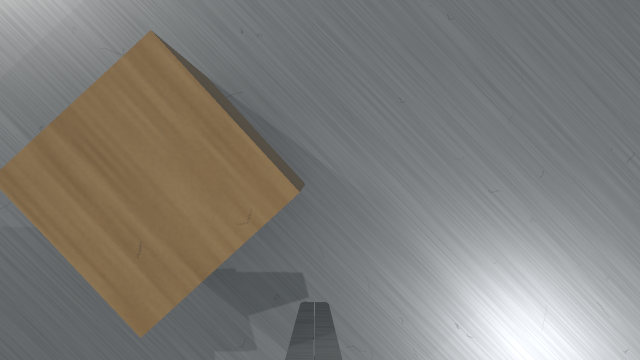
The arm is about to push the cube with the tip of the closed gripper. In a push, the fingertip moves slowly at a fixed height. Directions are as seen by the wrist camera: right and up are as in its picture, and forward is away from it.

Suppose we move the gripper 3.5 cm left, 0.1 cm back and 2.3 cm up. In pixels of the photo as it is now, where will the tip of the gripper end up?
(193, 229)

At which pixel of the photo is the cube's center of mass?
(180, 182)

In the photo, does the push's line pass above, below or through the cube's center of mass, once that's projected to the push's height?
Below it

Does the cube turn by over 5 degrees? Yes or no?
Yes
